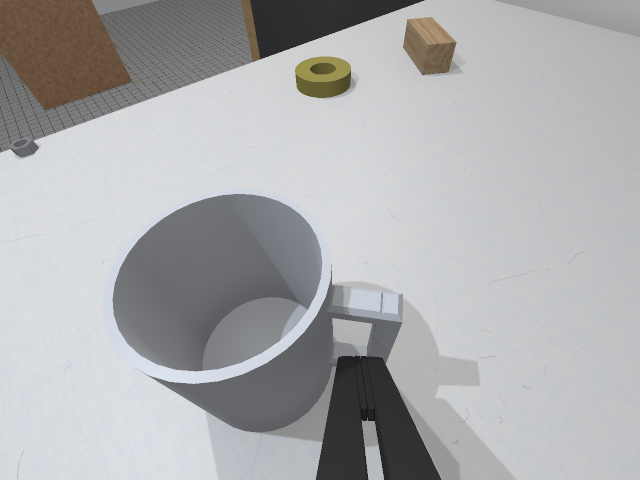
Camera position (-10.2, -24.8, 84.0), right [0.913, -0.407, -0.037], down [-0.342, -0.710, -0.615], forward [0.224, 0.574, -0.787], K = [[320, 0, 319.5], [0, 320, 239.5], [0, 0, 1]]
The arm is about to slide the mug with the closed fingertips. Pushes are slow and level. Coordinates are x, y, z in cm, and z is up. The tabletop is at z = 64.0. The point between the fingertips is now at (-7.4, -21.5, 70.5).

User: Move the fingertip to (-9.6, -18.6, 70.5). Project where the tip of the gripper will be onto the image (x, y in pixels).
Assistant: (285, 322)

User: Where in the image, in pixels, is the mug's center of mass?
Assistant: (263, 328)

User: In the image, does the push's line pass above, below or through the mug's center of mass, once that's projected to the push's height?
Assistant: Through it

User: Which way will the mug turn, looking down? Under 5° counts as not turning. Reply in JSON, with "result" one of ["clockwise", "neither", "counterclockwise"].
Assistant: {"result": "neither"}
